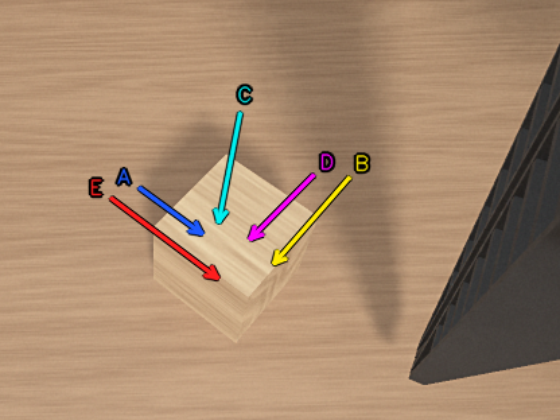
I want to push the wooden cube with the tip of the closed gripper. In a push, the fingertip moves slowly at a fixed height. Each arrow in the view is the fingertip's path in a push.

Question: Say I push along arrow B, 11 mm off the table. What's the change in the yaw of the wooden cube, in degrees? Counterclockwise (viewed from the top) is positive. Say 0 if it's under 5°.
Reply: -34
